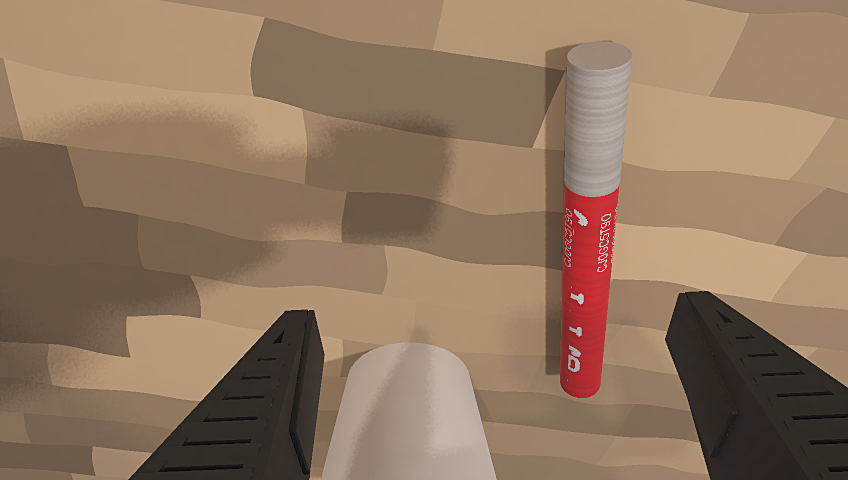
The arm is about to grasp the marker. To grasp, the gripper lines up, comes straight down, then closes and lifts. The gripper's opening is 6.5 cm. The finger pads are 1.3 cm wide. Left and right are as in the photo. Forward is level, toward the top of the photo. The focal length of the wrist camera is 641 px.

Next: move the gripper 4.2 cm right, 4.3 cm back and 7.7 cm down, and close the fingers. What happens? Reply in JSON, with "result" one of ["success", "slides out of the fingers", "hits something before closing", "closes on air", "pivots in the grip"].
{"result": "success"}
